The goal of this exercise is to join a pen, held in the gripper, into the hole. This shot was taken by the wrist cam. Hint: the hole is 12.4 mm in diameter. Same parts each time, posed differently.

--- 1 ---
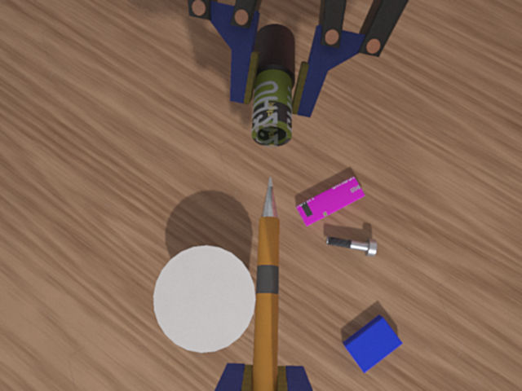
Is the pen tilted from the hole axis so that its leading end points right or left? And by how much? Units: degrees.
0°
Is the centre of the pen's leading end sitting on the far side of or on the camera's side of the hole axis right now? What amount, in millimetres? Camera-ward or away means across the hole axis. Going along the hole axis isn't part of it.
0.0 mm
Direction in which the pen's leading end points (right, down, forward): [0.04, -0.92, 0.39]

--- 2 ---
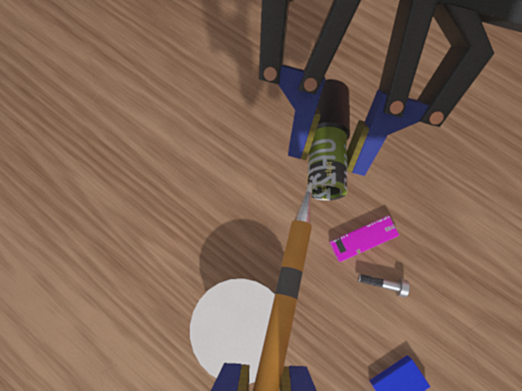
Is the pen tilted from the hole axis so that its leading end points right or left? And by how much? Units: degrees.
Right, 8°
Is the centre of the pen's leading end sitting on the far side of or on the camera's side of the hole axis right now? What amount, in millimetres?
Camera's side, 13.0 mm
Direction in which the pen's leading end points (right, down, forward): [0.25, -0.89, 0.39]

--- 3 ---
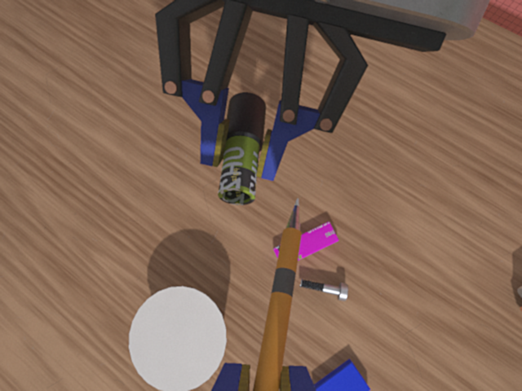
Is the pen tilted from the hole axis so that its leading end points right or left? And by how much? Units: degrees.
Right, 8°
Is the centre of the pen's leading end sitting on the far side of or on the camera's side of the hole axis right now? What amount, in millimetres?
Camera's side, 4.4 mm
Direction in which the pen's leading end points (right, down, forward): [0.20, -0.79, 0.58]

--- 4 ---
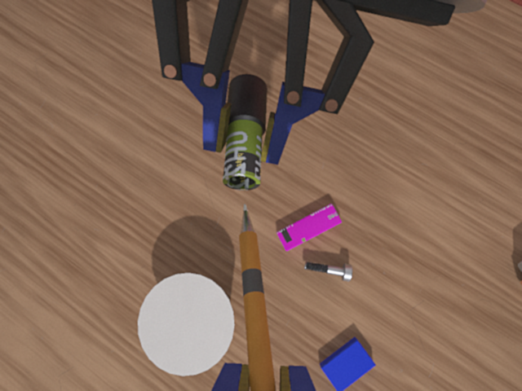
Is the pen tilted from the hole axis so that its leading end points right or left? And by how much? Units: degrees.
Left, 7°
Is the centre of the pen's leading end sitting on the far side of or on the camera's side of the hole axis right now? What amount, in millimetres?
Far side, 5.7 mm
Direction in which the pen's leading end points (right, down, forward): [-0.11, -0.74, 0.66]

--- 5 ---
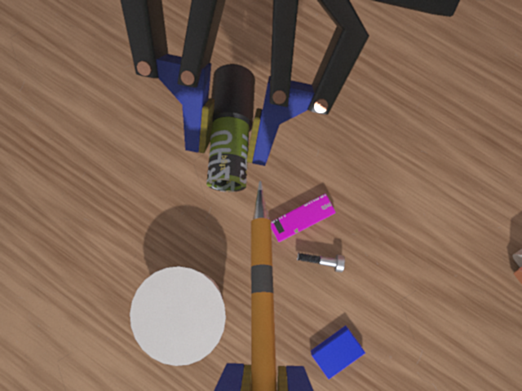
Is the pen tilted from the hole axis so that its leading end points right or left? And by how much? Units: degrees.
Left, 2°
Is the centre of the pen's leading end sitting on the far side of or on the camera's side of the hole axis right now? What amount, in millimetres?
Camera's side, 7.6 mm
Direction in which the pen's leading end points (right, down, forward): [-0.02, -0.90, 0.44]
